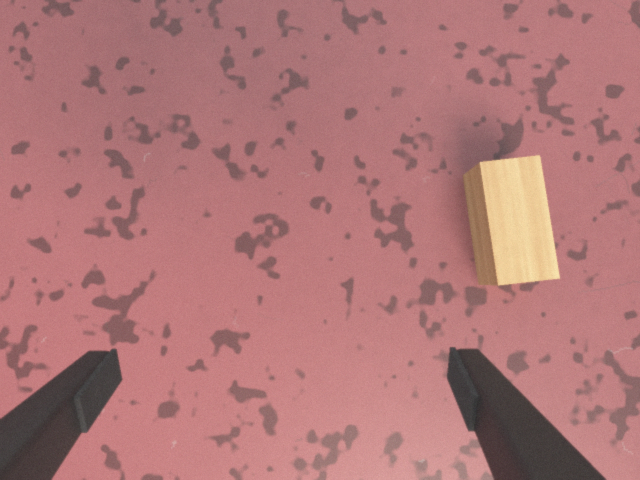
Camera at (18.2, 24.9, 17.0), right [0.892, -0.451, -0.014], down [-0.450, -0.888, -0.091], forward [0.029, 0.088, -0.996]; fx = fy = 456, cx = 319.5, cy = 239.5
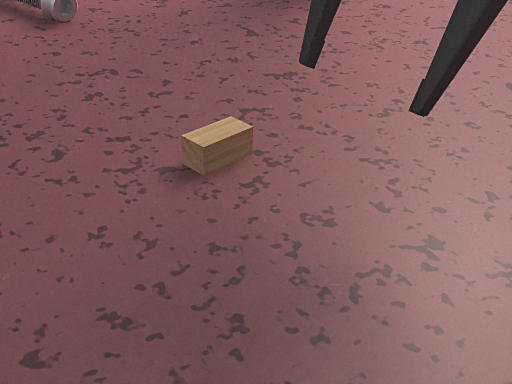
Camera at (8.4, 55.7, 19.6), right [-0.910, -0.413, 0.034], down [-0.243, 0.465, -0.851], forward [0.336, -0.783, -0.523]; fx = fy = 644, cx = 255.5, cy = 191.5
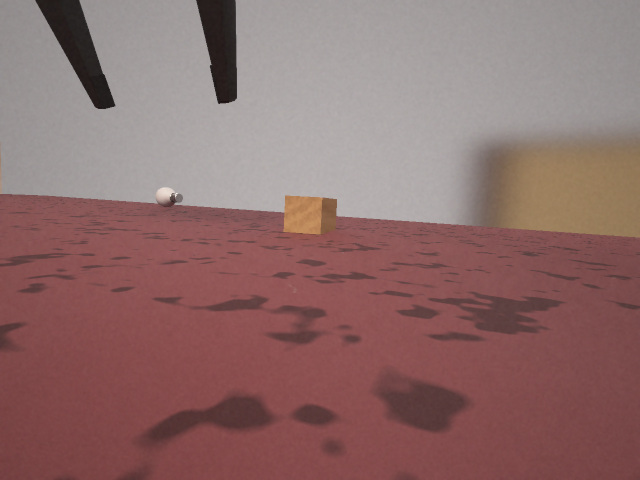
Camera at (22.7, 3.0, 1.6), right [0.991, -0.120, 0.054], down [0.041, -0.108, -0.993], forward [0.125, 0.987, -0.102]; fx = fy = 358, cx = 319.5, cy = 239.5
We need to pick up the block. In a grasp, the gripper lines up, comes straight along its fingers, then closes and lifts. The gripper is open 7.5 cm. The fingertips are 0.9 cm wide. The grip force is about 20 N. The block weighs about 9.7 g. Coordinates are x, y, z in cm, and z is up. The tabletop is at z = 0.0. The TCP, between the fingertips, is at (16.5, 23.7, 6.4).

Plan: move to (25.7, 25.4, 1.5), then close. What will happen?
It's held firmly, and lifts cleanly.

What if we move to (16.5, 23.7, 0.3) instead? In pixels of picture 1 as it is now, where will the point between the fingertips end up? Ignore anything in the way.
(299, 333)

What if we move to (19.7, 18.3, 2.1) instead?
(464, 447)

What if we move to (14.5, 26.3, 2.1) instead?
(206, 293)

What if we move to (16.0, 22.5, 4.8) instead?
(294, 400)

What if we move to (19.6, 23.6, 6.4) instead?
(408, 303)

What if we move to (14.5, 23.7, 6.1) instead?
(209, 399)

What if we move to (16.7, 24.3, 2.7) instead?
(293, 317)

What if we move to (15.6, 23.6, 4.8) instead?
(259, 370)
